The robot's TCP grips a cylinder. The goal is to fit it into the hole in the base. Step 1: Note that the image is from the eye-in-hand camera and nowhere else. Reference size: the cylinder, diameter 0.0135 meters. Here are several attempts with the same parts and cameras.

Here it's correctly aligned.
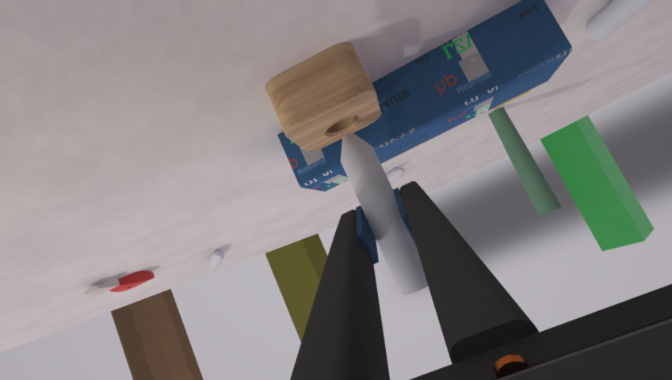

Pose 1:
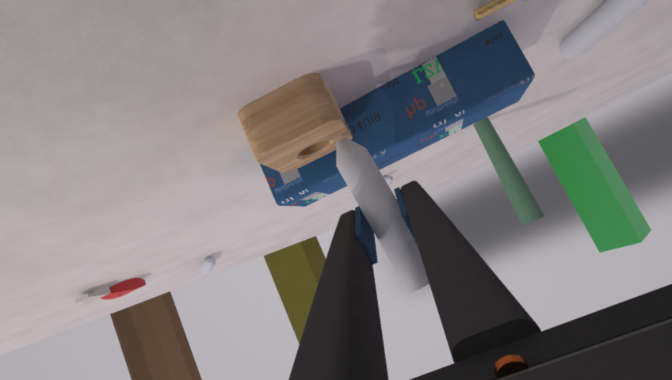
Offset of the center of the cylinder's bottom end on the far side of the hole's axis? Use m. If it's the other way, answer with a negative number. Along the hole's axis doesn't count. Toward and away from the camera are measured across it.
-0.0035

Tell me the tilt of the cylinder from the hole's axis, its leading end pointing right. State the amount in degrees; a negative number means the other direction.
-5

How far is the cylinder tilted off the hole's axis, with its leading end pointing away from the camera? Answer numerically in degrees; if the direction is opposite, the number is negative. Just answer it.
5

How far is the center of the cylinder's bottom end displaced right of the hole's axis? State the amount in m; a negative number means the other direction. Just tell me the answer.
0.0112
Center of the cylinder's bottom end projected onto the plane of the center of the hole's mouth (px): [339, 136]

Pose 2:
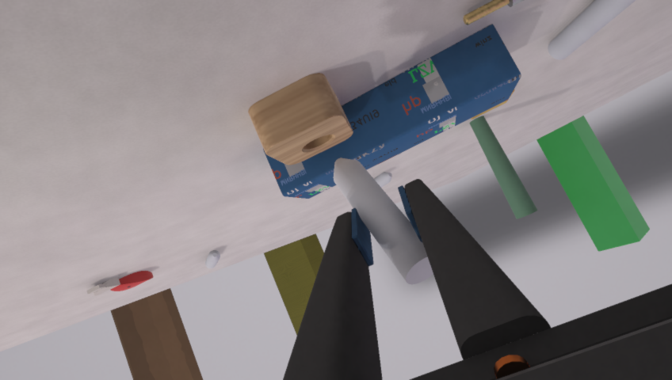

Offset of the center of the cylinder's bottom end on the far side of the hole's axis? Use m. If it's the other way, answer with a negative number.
-0.0014

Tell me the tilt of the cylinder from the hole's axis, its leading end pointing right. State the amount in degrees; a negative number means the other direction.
-9

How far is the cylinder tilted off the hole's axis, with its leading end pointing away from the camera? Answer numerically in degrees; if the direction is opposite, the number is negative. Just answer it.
33

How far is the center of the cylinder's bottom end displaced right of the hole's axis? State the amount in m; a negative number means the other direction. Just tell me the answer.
0.0049
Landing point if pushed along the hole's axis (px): [328, 138]

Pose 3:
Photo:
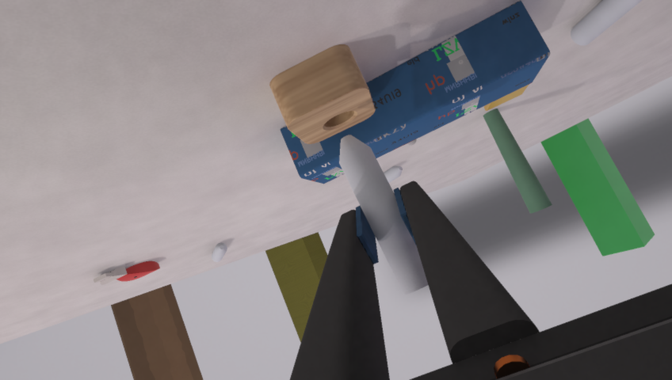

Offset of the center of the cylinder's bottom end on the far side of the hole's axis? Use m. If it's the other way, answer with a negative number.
-0.0117

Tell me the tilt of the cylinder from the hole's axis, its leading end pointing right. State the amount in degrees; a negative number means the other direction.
-2

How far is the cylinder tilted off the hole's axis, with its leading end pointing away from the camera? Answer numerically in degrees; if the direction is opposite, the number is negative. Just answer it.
3

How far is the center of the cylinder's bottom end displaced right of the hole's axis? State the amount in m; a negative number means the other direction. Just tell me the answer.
-0.0007
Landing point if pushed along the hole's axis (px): [334, 112]

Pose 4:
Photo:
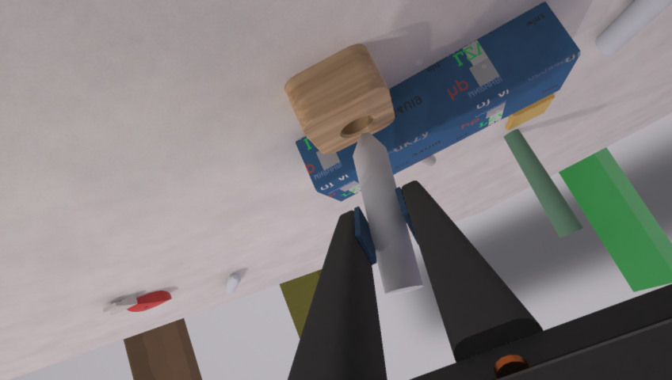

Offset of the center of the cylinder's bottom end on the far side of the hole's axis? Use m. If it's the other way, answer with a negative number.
0.0018

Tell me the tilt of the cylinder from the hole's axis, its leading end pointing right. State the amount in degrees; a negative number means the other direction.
10

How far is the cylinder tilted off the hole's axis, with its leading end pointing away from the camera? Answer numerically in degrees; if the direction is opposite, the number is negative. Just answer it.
9

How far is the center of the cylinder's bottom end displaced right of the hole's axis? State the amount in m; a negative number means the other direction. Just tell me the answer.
0.0010
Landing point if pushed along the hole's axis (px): [361, 127]

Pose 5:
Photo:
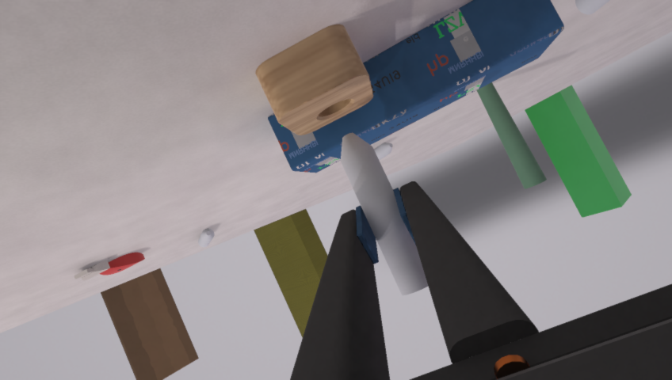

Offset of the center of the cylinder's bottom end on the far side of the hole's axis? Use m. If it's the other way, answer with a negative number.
0.0023

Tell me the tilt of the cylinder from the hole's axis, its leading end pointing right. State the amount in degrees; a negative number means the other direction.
1

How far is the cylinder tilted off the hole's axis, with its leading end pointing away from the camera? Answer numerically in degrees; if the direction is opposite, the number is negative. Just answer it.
5
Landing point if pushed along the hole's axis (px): [336, 111]

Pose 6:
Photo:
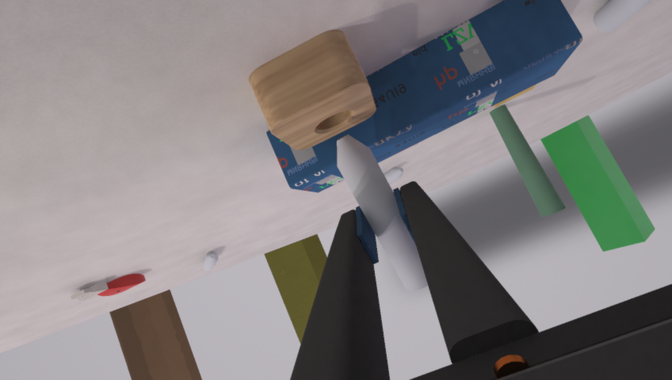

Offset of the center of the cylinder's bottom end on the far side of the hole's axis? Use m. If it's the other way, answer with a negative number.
0.0017

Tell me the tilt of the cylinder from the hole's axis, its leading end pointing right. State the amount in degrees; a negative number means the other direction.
-4

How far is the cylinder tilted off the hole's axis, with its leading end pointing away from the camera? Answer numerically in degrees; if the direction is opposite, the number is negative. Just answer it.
-19

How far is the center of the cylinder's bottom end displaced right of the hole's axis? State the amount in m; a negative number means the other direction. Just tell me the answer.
0.0002
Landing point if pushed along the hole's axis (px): [336, 123]

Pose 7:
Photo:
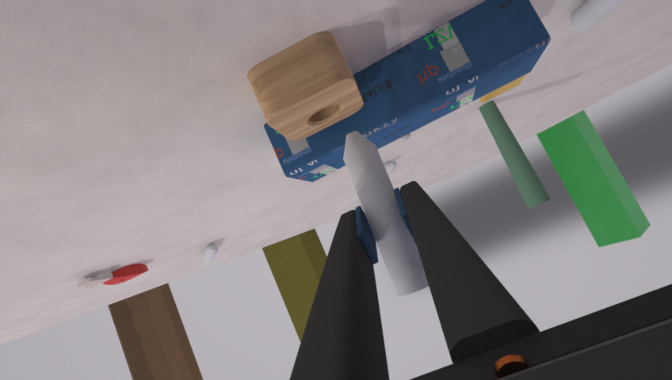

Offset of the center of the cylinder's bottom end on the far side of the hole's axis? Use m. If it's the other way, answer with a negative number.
-0.0012

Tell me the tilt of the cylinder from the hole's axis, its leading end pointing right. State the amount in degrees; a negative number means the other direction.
3

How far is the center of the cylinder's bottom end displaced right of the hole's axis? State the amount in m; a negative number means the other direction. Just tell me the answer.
0.0062
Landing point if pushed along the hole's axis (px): [339, 107]
